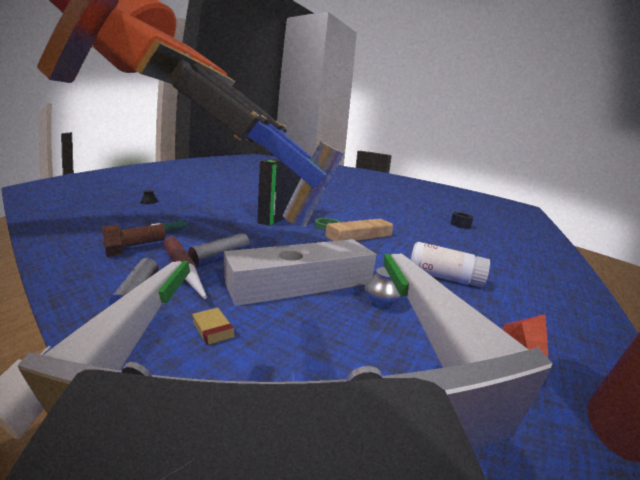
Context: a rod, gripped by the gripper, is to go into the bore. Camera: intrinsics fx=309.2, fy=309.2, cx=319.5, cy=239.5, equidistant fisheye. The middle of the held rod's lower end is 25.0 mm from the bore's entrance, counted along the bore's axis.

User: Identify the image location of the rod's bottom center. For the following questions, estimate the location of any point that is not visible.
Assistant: [294, 220]

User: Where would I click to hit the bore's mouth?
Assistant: [290, 255]

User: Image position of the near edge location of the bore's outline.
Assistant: [290, 260]

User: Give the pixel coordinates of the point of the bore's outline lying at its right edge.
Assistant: [303, 256]

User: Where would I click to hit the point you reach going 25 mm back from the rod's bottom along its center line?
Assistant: [311, 186]

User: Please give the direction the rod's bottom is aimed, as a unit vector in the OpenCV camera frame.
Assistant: [-0.46, 0.83, 0.30]

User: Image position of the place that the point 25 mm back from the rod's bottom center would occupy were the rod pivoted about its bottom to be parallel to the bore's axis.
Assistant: [297, 182]

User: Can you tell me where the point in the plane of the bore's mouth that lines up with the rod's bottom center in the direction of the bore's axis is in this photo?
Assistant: [292, 255]

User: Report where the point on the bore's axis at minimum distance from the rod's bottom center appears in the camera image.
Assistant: [292, 219]

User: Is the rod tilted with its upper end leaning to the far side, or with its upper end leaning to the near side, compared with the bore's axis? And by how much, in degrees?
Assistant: 1.9 deg to the near side

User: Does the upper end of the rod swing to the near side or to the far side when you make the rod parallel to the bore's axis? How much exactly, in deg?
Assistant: 1.9 deg to the far side

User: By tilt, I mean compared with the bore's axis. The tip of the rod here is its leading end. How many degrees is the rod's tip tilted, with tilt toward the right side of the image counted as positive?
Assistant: -22.3°

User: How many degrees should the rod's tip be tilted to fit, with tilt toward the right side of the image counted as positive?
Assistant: 22.3°

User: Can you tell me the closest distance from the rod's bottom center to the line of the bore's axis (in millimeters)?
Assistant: 1.0
